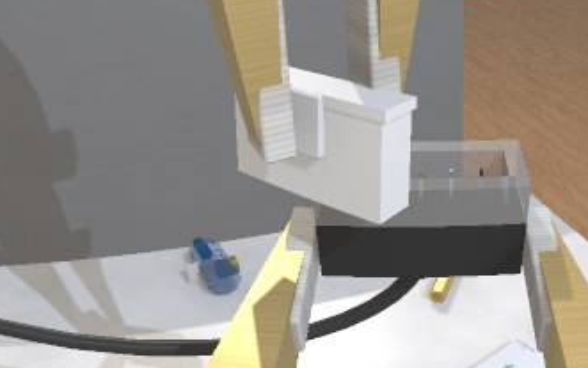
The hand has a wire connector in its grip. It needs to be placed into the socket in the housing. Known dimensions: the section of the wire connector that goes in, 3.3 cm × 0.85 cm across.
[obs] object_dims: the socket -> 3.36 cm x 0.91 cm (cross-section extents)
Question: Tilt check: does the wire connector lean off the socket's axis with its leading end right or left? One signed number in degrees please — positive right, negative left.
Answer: -3.0
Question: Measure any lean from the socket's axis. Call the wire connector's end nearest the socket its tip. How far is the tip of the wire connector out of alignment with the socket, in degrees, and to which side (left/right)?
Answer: 3.0 degrees, left
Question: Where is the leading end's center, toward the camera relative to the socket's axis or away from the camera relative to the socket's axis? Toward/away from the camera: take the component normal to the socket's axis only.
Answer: toward
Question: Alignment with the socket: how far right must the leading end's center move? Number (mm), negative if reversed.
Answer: 19.4
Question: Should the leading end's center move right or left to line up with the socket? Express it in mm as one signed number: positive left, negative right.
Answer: -19.4
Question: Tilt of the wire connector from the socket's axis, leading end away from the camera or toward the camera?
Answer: toward
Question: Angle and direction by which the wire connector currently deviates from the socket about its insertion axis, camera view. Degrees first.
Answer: 32.5° clockwise
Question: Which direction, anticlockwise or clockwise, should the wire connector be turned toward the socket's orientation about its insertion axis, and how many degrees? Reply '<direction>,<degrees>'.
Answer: anticlockwise,32.5
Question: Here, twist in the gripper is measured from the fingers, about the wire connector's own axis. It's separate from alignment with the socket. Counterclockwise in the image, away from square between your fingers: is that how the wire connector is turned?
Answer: Yes
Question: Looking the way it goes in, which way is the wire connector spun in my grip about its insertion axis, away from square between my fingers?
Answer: Counterclockwise
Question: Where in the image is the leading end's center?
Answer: [318, 189]
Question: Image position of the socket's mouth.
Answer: [420, 164]
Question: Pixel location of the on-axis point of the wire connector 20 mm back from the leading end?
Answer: [317, 85]
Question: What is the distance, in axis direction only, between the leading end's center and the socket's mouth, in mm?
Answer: 2.1 mm
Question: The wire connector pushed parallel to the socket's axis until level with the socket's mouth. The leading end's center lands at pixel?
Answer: [319, 198]
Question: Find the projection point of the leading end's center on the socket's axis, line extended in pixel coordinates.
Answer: [420, 155]
